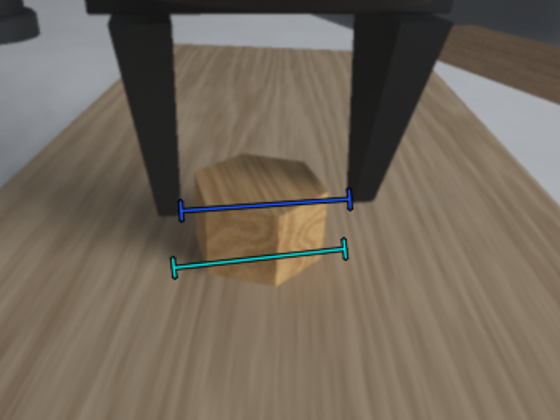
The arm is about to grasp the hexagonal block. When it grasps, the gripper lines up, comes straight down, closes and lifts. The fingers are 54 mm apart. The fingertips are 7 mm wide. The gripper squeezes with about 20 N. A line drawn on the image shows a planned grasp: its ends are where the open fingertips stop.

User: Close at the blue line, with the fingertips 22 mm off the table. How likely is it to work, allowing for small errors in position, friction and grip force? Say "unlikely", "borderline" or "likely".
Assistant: likely
